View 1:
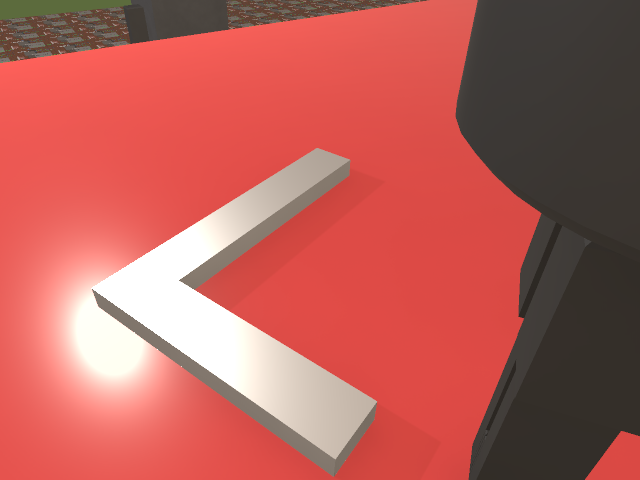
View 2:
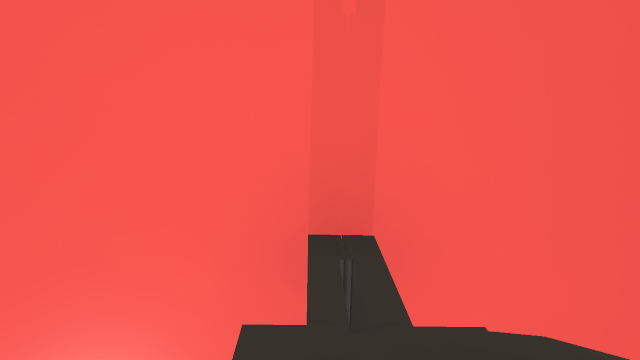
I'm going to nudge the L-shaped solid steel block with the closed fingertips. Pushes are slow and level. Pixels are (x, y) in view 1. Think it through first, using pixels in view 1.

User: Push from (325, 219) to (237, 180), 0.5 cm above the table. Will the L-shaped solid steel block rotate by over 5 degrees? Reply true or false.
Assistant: Center of mass: (245, 264)
Looking along the push, its line passes 5.5 cm right of the center of mass.
Pushing on the right turns it counterclockwise.
Answer: true
